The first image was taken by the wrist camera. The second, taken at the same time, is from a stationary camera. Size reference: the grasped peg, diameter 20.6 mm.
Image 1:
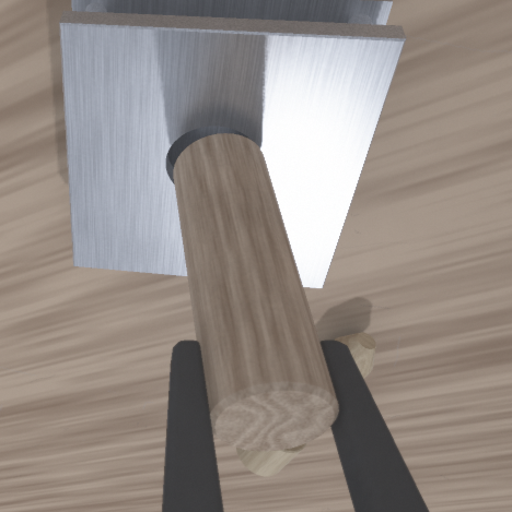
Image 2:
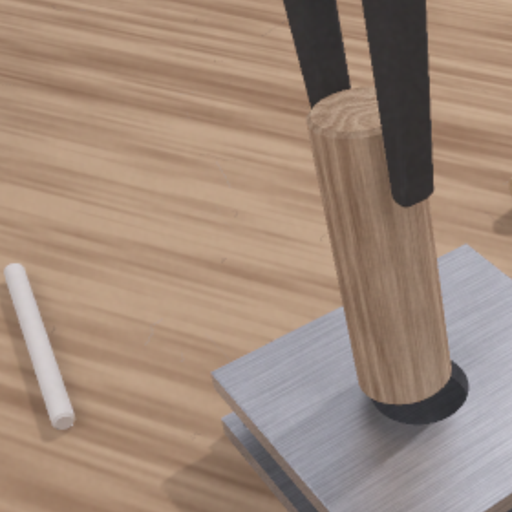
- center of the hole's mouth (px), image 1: (212, 164)
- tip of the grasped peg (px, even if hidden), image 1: (218, 167)
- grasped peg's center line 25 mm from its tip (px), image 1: (235, 246)
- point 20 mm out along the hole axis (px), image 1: (211, 223)
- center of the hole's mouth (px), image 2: (419, 387)
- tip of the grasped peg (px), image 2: (405, 376)
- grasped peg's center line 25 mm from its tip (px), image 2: (389, 283)
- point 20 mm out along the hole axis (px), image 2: (416, 321)
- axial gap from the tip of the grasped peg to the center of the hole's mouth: 4.6 mm
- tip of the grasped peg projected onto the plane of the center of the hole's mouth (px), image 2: (406, 390)
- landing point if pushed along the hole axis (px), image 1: (218, 155)
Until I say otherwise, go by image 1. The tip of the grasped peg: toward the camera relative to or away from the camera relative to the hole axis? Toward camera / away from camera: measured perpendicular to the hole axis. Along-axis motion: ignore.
toward
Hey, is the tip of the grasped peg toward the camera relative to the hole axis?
yes
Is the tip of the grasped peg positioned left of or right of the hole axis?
right
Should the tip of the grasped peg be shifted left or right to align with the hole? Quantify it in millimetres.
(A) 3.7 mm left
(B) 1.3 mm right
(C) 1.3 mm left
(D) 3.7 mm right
C
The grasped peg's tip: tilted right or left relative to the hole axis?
left
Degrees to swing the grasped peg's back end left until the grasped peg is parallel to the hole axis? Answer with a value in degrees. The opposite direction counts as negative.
8
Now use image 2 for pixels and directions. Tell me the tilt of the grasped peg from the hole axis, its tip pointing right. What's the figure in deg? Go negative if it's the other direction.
5
